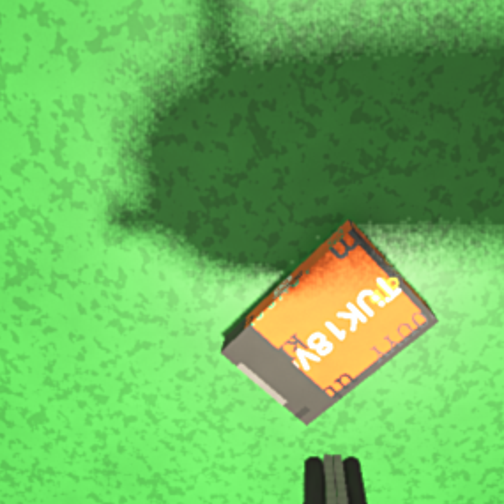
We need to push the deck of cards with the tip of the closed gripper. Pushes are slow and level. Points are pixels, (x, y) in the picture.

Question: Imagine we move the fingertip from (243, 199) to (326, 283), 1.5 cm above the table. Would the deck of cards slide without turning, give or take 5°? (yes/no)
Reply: no
